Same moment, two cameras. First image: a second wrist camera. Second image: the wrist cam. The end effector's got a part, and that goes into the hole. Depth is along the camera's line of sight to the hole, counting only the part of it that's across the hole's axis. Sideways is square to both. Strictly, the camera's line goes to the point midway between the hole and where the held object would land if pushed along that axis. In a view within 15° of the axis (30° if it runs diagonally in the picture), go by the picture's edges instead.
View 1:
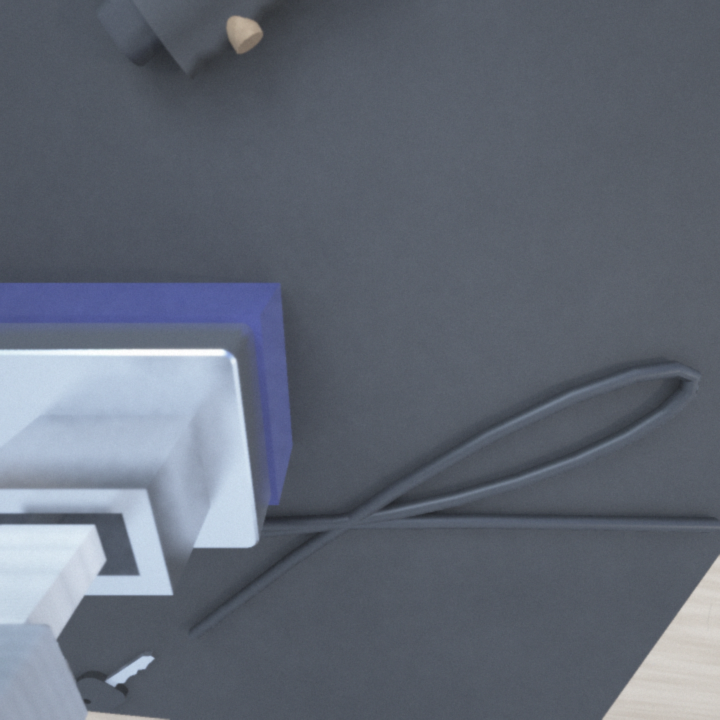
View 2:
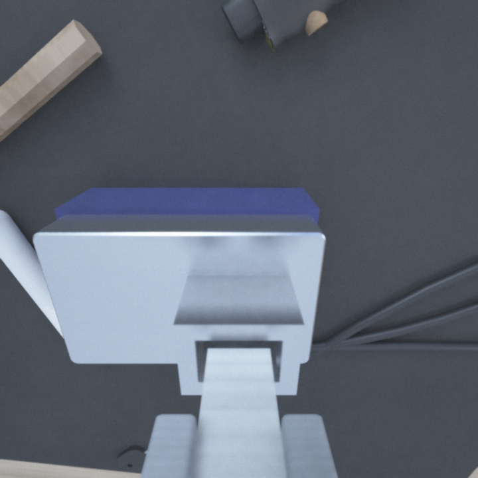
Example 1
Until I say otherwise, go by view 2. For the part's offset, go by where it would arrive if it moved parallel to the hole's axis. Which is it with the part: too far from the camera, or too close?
Too close to the camera, 3.2 mm.
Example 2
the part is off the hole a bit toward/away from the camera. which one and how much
toward, 3.2 mm
